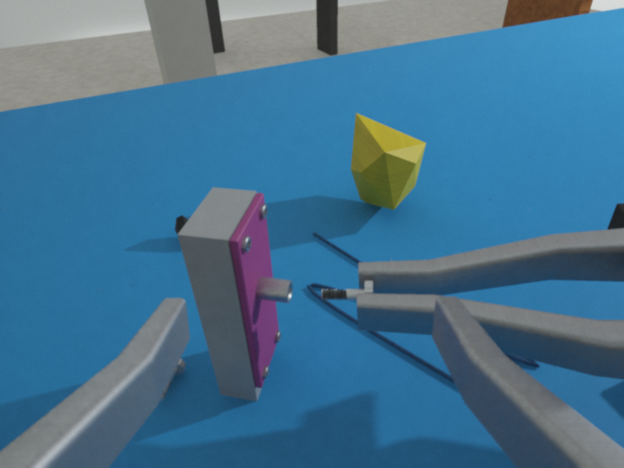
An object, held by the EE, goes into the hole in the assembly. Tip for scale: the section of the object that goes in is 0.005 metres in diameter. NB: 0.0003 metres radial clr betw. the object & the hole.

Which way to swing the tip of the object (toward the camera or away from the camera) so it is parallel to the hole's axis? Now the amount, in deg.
0°
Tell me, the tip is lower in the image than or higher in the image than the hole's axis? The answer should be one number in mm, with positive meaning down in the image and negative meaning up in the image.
-0.6
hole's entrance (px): (290, 291)
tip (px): (322, 294)
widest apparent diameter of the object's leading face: 11 px
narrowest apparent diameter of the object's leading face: 1 px
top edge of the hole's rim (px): (291, 285)
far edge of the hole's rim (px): (291, 291)
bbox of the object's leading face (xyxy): [321, 288, 322, 300]
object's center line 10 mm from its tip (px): (345, 294)
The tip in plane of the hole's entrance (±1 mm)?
no
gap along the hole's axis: 13.9 mm
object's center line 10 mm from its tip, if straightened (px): (345, 297)
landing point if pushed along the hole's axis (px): (290, 290)
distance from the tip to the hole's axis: 0.6 mm
